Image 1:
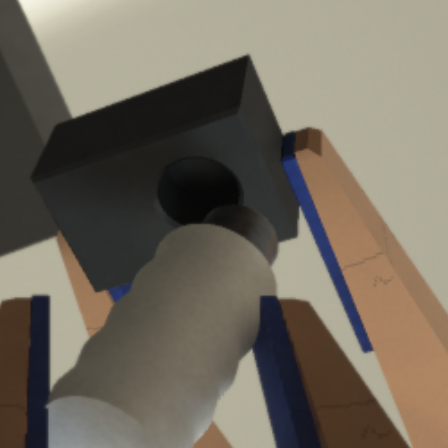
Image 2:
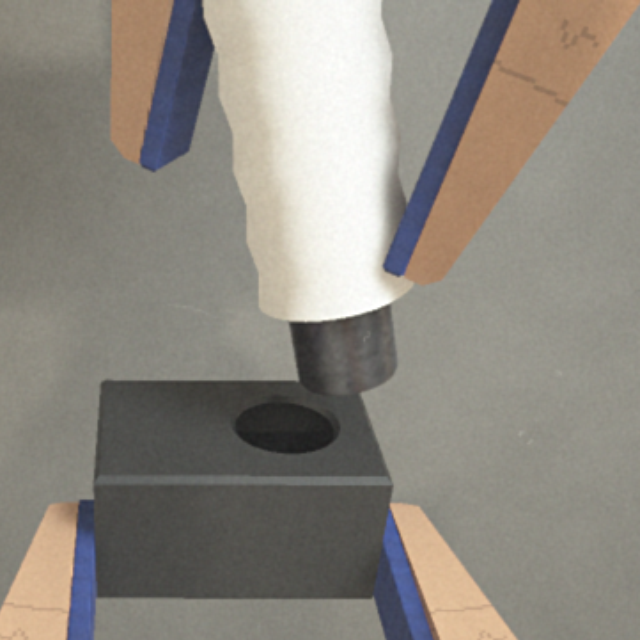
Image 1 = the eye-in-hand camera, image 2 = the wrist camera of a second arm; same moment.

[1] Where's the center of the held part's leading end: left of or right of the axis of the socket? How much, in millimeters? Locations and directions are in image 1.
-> Right, 6 mm
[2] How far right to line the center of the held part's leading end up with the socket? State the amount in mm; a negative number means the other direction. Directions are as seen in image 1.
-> -6
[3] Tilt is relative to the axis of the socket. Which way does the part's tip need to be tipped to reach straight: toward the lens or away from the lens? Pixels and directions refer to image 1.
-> Away from the lens, by 1.9°.
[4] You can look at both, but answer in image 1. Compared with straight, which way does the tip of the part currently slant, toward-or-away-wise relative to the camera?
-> Toward the camera
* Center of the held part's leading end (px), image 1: (240, 238)
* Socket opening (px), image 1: (197, 196)
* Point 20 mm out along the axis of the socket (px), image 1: (178, 288)
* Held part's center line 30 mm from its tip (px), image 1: (140, 392)
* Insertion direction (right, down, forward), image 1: [0.22, -0.58, 0.78]
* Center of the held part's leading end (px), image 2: (348, 374)
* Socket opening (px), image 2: (284, 423)
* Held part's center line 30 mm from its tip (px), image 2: (302, 64)
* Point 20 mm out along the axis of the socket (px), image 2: (303, 248)
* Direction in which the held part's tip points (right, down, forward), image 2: [0.23, 0.85, 0.47]
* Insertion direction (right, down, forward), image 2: [-0.01, 0.82, 0.57]
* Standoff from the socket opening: 8 mm
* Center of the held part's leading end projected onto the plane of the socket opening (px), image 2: (338, 439)
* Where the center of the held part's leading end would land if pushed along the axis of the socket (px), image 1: (245, 203)
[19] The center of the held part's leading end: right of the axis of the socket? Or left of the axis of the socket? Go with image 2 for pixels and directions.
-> Right
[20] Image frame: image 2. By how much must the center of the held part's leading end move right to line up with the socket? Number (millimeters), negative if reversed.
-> -6
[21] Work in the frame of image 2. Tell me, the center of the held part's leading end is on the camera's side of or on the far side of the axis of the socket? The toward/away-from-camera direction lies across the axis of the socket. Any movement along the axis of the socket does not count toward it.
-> Camera's side
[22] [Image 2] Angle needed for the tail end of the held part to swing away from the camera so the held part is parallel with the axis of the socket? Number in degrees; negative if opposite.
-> -3.0
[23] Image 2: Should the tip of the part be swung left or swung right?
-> It should be swung left.
